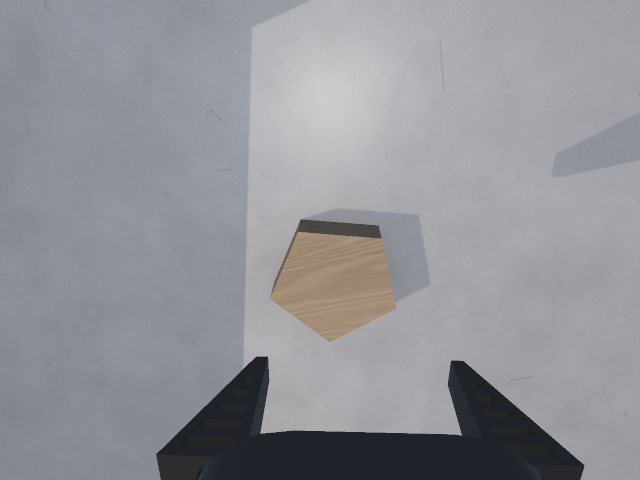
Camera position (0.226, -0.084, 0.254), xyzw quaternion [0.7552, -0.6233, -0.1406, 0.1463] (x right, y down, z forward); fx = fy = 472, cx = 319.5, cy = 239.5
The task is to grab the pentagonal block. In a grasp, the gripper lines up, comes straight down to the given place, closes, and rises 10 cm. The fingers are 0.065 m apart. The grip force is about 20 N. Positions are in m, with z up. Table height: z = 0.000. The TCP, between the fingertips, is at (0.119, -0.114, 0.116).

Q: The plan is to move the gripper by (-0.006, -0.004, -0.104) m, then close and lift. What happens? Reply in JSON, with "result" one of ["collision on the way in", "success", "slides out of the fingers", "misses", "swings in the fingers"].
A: {"result": "collision on the way in"}
